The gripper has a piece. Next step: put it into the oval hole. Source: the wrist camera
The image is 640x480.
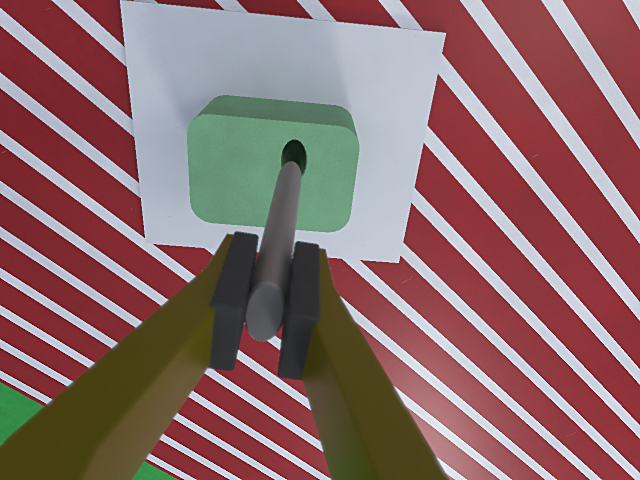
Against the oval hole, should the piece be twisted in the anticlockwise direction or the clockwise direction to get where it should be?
anticlockwise

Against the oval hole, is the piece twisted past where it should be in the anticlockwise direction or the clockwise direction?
clockwise

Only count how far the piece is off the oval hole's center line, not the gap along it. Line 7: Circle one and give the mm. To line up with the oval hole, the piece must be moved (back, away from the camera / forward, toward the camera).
Back, away from the camera, 4.2 mm

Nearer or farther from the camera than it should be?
nearer
